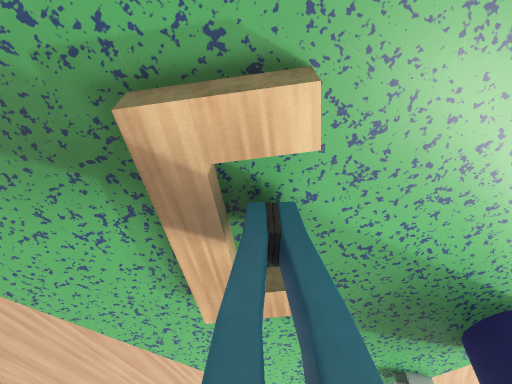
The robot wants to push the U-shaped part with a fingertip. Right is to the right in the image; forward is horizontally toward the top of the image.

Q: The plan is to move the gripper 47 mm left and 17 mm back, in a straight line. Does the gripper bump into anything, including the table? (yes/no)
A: yes

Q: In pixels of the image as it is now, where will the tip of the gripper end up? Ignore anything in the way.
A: (170, 248)

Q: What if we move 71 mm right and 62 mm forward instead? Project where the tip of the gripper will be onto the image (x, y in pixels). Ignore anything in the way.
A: (497, 72)

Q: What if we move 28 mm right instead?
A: (334, 218)

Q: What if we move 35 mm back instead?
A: (268, 270)

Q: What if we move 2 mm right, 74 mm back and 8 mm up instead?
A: (271, 325)

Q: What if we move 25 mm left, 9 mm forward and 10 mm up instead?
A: (209, 221)
